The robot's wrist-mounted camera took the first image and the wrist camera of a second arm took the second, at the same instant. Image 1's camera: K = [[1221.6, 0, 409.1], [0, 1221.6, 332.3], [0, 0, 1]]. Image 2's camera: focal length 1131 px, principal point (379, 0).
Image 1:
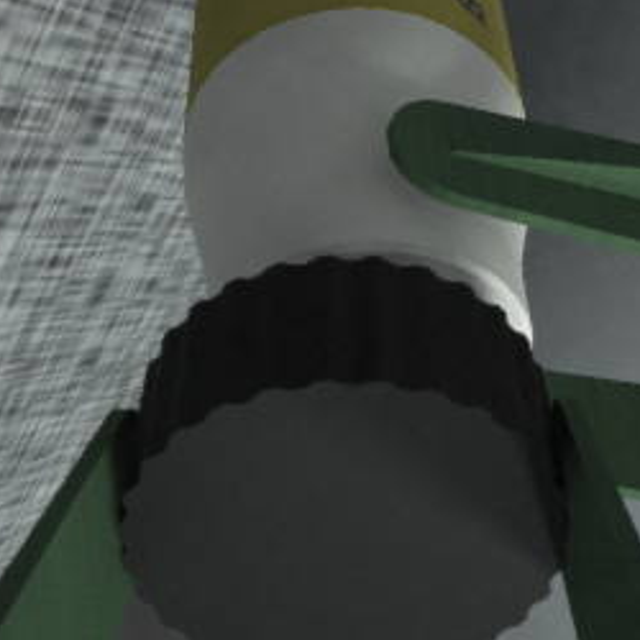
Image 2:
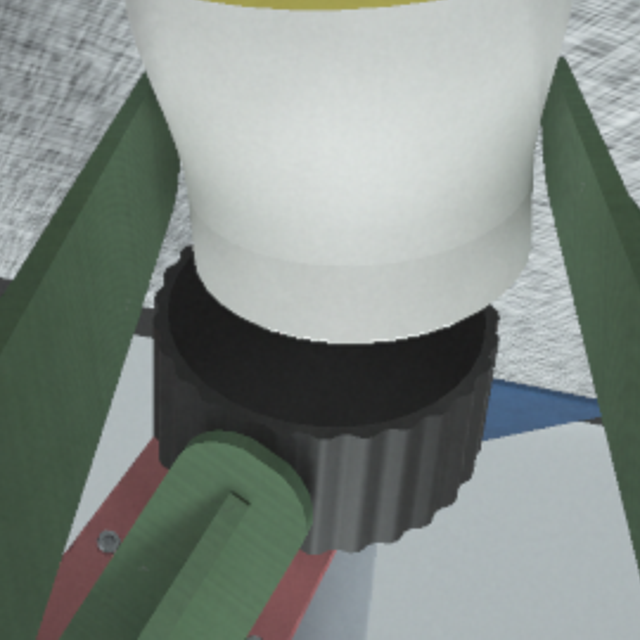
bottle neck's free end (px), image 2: (363, 239)
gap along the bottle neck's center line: 14.8 mm
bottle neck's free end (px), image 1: (369, 365)
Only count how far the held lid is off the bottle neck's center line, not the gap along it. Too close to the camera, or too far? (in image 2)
Too far.
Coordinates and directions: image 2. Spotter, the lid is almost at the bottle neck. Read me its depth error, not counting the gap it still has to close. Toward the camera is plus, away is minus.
-6.3 mm
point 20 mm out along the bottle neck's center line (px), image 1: (377, 487)
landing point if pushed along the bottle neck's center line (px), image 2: (322, 216)
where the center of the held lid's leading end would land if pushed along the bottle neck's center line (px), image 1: (342, 329)
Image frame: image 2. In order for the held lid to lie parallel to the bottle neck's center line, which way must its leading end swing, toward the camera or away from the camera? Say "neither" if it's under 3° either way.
away
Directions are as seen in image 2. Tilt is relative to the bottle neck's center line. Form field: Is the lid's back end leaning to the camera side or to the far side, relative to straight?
The back end leans 5° to the far side.
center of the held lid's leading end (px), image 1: (345, 418)
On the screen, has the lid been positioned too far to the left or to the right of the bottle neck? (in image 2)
It has been positioned too far to the left.
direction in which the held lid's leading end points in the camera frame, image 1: [-0.05, -0.64, 0.77]
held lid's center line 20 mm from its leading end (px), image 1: (347, 543)
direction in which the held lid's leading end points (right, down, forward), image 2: [0.09, -0.90, -0.43]
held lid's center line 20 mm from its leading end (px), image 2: (319, 408)
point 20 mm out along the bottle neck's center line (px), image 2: (369, 360)
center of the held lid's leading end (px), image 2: (328, 305)
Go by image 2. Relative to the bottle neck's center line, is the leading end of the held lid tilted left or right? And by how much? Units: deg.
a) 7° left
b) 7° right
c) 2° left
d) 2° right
b
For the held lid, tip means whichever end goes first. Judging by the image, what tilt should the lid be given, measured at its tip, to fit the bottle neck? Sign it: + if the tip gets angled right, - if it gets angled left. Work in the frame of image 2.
-7°
